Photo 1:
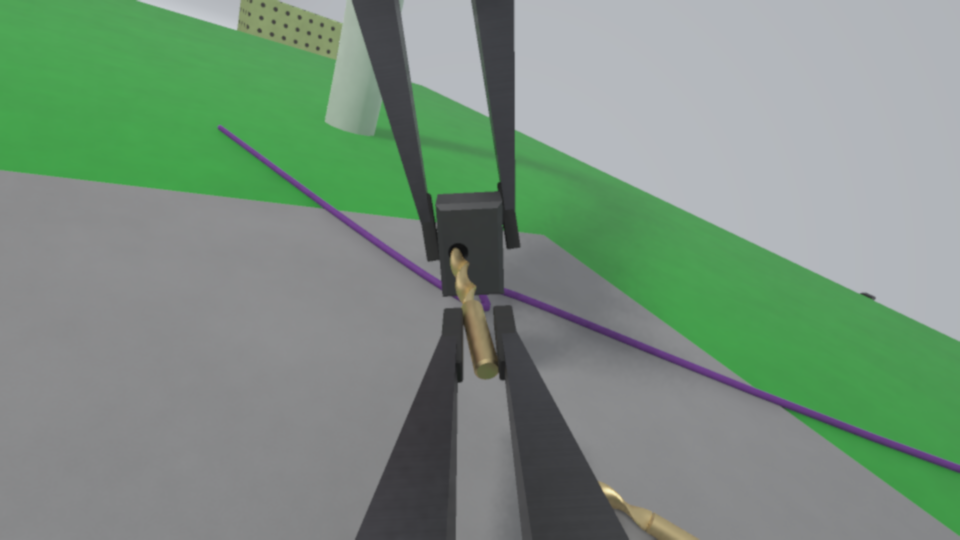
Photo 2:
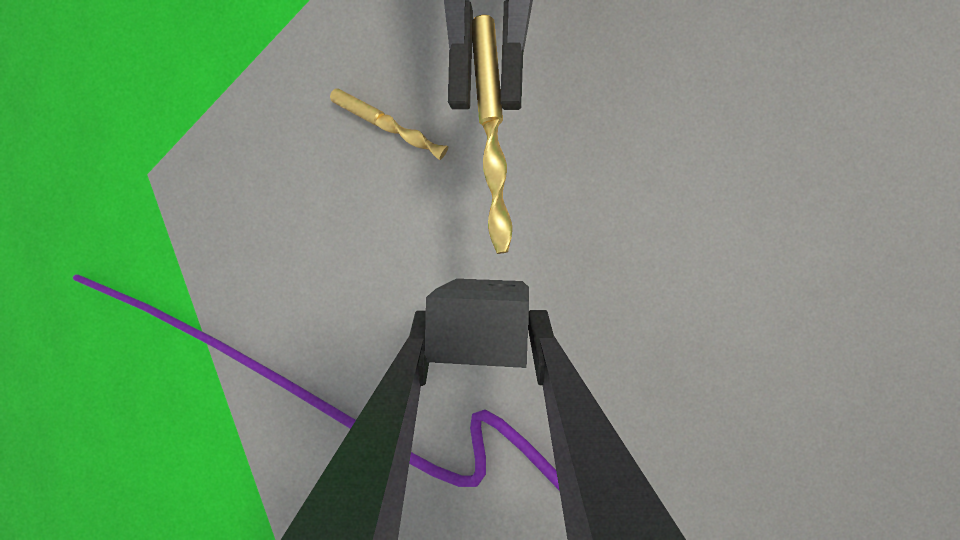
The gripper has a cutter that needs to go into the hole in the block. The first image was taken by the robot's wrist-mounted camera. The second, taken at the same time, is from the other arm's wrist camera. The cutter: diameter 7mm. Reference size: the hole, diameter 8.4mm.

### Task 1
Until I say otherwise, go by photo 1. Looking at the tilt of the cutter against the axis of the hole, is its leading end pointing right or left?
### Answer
Left

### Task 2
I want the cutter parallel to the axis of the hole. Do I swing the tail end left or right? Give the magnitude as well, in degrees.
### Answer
Left, 7.7 degrees

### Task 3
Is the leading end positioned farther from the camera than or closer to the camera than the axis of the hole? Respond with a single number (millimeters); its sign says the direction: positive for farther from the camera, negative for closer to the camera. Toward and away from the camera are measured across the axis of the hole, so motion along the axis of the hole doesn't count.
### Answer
-2

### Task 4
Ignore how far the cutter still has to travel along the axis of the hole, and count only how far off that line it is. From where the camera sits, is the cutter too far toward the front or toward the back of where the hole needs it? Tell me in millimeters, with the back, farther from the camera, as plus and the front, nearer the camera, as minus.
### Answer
-2 mm

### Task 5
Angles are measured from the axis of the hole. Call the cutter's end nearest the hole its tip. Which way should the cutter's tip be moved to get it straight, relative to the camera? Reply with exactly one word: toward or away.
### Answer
away

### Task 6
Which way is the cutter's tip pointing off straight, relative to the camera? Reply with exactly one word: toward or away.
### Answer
toward

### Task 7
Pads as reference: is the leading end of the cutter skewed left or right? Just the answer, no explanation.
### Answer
Left
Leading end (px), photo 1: (457, 255)
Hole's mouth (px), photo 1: (458, 252)
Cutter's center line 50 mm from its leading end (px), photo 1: (477, 330)
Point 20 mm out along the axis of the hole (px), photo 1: (457, 271)
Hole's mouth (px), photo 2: (501, 285)
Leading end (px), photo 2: (502, 252)
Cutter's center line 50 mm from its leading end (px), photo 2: (487, 82)
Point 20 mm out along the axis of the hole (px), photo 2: (504, 216)
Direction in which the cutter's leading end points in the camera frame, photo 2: [0.08, 1.00, -0.04]
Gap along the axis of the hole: 10 mm
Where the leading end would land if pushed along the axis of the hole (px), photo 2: (501, 285)
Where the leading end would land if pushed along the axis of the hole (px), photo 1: (458, 247)
